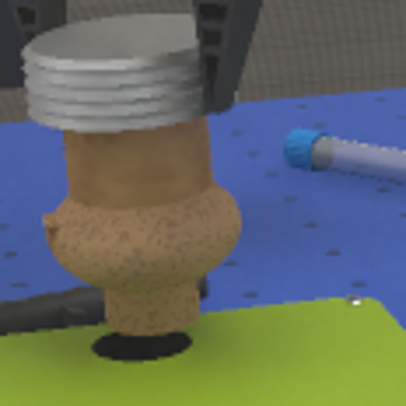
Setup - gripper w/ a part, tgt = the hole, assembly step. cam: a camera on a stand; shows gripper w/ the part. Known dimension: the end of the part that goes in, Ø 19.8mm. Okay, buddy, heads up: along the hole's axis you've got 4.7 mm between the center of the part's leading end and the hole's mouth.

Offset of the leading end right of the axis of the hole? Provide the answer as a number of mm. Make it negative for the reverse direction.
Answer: +2.7

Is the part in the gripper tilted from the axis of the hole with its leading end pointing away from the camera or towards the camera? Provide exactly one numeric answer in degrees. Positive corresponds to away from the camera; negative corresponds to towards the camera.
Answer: +1.7

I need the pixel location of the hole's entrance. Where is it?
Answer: [141, 344]

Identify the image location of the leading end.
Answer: [153, 319]

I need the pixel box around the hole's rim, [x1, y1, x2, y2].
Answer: [91, 327, 192, 361]

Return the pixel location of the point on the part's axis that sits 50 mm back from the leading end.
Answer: [132, 88]

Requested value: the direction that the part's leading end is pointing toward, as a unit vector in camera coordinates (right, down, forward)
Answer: [0.08, 0.97, 0.21]

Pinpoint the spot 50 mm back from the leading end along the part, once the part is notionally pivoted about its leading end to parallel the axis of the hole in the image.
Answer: [140, 85]

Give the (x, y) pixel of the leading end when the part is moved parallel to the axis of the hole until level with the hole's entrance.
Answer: [154, 340]

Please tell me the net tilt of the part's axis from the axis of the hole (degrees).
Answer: 2.7 degrees
